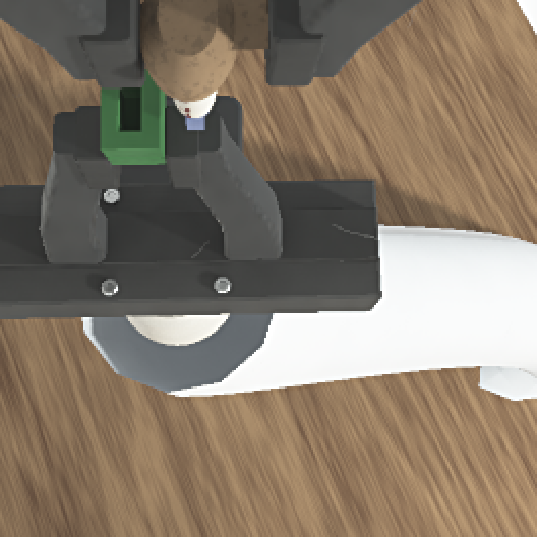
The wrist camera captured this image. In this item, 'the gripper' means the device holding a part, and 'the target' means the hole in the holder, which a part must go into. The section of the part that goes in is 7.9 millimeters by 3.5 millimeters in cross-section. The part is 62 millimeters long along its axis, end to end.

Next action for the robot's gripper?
Swing the part's tail end 2° down in the image, pivoting on its tip. Move the part 13 mm left. Then guide it straight in.
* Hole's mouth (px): (130, 108)
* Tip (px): (195, 110)
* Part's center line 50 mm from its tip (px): (189, 37)
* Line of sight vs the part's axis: 13°
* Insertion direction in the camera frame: [-0.03, 0.20, 0.98]
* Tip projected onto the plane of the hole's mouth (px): (195, 111)
